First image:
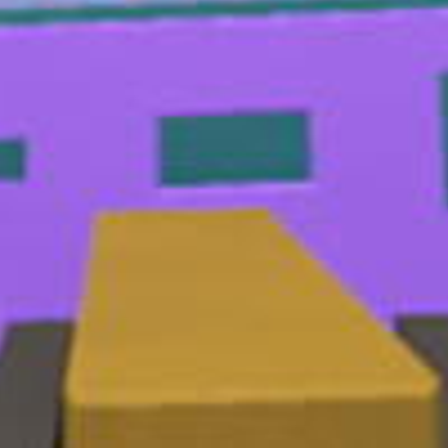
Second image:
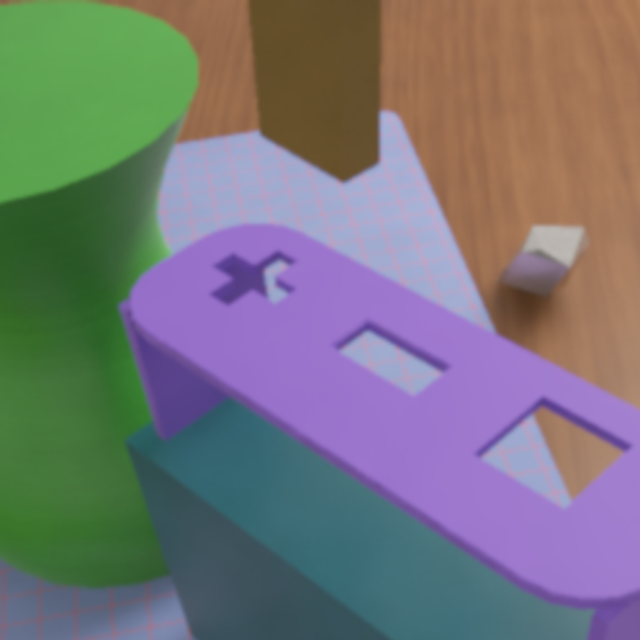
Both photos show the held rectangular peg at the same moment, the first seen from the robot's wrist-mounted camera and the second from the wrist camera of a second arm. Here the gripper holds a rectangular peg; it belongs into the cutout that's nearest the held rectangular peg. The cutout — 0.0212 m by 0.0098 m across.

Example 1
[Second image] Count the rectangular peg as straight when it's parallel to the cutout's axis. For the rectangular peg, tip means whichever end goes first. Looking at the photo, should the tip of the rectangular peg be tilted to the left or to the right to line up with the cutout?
To the right.
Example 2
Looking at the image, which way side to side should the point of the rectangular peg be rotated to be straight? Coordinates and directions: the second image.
Right
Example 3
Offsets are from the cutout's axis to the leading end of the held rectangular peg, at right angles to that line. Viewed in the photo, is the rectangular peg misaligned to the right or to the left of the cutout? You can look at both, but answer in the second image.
Left
